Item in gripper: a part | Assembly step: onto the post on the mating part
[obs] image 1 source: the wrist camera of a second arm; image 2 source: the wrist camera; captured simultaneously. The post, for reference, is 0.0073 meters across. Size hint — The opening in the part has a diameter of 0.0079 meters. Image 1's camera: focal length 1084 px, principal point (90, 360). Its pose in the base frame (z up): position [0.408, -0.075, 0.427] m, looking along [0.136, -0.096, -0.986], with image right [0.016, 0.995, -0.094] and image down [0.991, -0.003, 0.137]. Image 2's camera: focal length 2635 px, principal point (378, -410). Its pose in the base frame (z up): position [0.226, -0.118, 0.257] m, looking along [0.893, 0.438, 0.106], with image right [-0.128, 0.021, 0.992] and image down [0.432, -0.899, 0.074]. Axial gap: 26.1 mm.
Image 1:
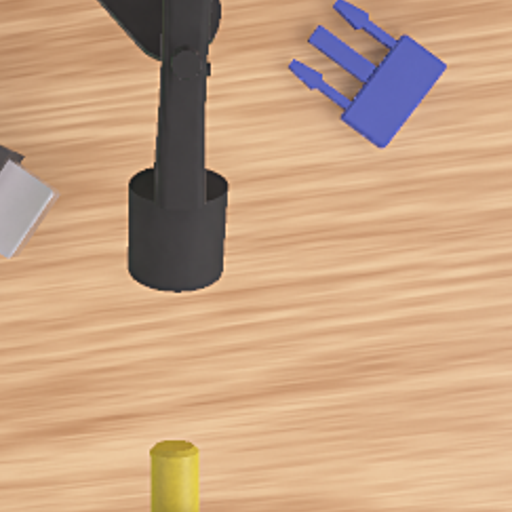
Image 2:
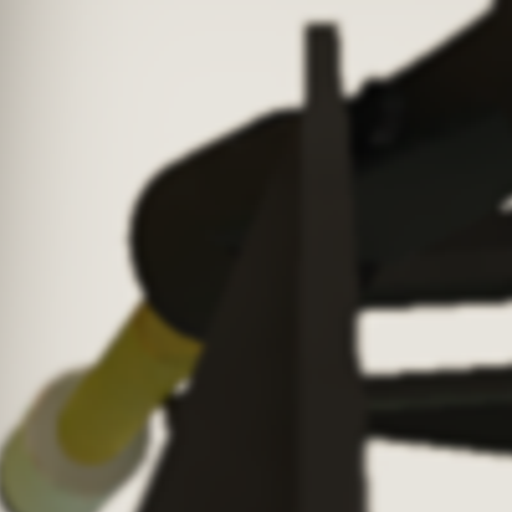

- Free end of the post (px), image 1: (174, 445)
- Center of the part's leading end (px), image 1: (175, 270)
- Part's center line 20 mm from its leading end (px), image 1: (180, 139)
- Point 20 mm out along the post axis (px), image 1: (173, 313)
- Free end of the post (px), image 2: (180, 319)
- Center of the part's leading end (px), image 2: (210, 248)
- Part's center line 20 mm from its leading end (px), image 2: (355, 183)
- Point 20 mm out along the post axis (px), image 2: (220, 270)
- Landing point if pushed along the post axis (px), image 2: (159, 315)
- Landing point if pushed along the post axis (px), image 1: (176, 442)

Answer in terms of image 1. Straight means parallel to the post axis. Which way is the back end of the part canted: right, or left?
It's canted right.

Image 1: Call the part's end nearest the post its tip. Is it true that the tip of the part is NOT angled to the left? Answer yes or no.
no

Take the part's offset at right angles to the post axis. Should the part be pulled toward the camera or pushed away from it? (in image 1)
pulled

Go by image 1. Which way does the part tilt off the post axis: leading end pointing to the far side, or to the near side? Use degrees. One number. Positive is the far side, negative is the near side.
19.5

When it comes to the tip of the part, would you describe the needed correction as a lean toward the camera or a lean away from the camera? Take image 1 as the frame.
Toward
